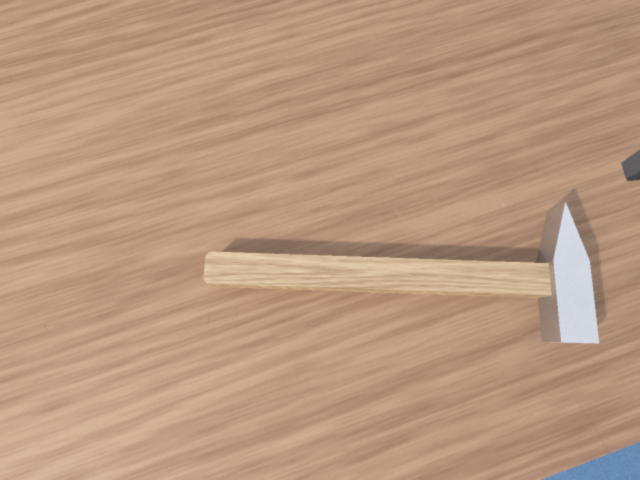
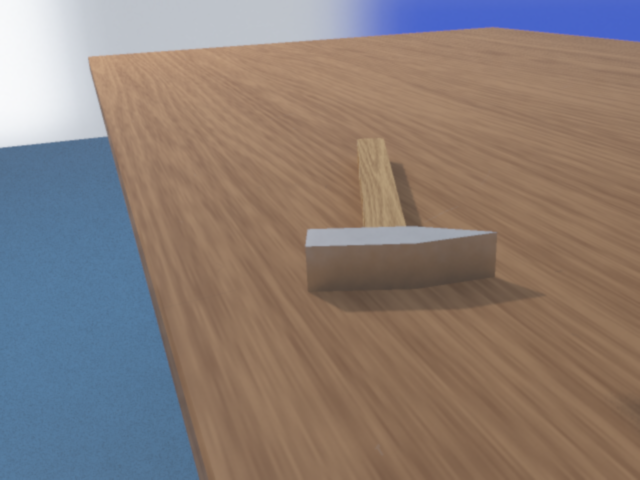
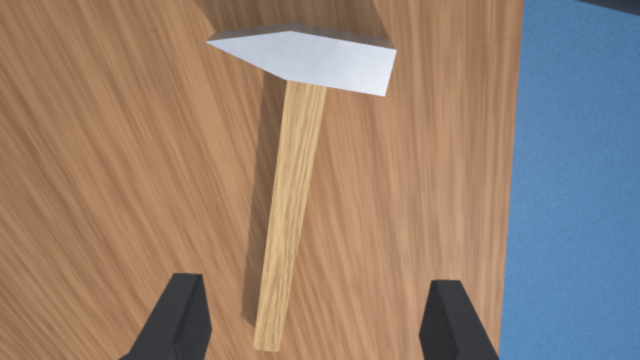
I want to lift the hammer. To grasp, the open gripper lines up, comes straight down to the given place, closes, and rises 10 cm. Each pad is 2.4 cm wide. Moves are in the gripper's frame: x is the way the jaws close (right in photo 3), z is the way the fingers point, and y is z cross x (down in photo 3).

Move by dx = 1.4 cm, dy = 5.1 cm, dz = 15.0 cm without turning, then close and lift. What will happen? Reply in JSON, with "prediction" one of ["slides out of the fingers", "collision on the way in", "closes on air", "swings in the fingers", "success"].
{"prediction": "collision on the way in"}

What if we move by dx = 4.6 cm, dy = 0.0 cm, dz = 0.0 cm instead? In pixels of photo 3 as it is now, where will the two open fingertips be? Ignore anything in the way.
[363, 307] and [579, 312]

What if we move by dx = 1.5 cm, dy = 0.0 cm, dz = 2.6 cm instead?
[268, 246] and [450, 251]

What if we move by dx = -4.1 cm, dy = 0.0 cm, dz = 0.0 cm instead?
[70, 299] and [287, 305]

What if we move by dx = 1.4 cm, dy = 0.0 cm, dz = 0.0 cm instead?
[254, 304] and [470, 309]

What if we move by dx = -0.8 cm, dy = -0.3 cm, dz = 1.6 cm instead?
[193, 258] and [389, 263]
